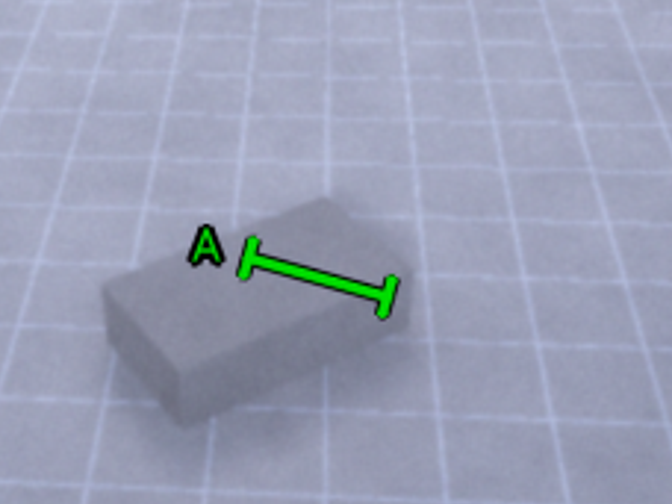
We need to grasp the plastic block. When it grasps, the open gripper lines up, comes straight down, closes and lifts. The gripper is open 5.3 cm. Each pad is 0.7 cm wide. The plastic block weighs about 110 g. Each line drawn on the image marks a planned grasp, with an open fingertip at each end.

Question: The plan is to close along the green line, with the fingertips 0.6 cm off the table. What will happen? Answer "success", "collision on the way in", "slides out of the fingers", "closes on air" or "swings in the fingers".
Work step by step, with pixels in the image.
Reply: Open fingertips: (248, 258) and (387, 296)
Way in: a finger hits the plastic block at (389, 257).
Answer: collision on the way in
